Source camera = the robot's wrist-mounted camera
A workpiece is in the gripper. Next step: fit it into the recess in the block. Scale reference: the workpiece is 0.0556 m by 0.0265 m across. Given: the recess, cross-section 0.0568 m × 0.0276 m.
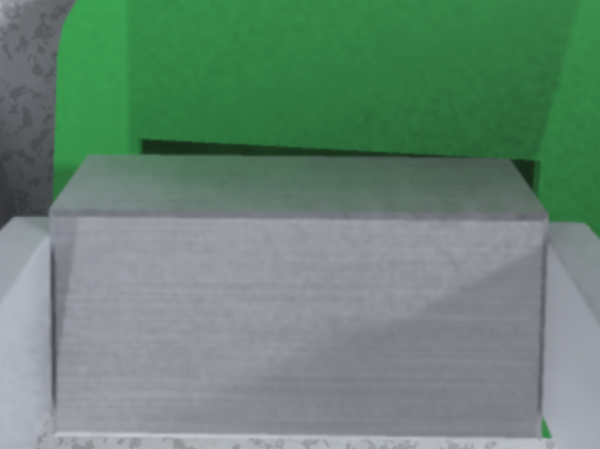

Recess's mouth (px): x=333, y=244
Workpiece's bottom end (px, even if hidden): x=297, y=252
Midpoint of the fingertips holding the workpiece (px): x=297, y=304
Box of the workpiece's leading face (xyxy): [94, 158, 502, 344]
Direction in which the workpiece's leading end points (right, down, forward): [0.02, -0.14, 0.99]
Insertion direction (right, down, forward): [0.02, -0.14, 0.99]
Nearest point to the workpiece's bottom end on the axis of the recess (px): x=335, y=268
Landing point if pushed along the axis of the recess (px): x=297, y=229

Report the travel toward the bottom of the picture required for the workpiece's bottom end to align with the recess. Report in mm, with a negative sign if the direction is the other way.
2

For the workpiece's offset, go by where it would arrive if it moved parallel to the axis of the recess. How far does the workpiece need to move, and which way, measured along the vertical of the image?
2 mm toward the bottom

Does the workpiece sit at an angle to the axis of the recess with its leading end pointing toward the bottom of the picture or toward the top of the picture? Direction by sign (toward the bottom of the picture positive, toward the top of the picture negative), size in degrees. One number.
0.2

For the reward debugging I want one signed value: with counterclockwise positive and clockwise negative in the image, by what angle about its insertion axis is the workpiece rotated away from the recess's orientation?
2.6°

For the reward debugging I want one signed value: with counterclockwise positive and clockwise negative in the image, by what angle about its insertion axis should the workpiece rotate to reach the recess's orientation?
-2.6°

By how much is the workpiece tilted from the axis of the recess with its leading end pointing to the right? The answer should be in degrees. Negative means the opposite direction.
-0.2
